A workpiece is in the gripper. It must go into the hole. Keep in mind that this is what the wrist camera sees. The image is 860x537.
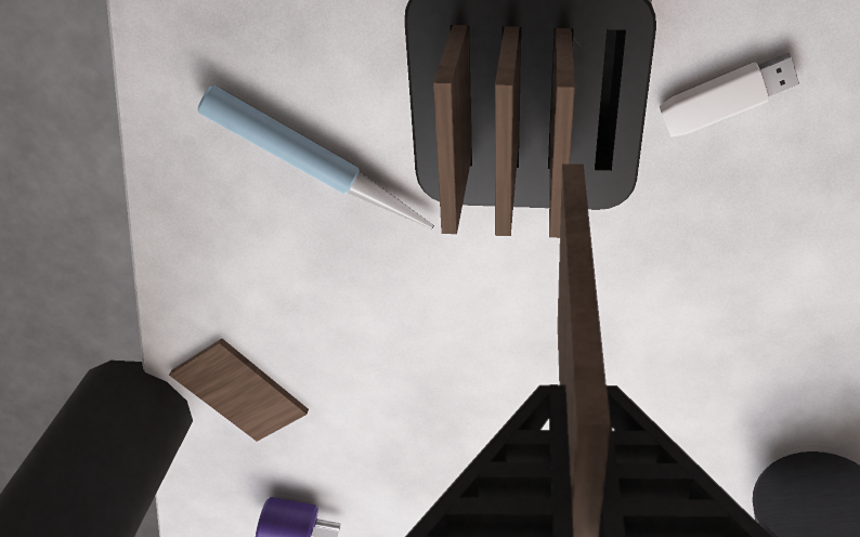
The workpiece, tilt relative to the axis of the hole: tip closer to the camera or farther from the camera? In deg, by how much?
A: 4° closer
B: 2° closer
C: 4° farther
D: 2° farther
B

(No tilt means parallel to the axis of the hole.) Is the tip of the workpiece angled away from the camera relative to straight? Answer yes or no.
no

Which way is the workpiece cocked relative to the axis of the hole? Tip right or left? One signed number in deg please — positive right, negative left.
-1

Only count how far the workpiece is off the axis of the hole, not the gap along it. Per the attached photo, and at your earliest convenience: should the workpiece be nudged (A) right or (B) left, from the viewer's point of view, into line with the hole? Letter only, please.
A

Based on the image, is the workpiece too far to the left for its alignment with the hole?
Yes

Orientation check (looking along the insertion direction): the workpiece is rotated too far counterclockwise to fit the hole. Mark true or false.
True

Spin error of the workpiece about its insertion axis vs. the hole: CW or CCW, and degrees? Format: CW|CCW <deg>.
CCW 2

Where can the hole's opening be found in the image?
(609, 104)

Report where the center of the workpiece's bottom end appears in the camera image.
(569, 251)

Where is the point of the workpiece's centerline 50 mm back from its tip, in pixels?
(581, 450)

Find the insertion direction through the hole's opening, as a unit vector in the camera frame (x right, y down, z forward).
[0.04, -0.59, 0.81]

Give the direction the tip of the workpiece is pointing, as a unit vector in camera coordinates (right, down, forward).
[0.02, -0.61, 0.79]

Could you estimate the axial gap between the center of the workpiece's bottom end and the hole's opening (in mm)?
70 mm

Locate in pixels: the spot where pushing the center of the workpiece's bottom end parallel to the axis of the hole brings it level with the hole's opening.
(564, 107)

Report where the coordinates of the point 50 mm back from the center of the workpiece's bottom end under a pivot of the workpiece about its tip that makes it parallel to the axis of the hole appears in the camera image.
(575, 444)
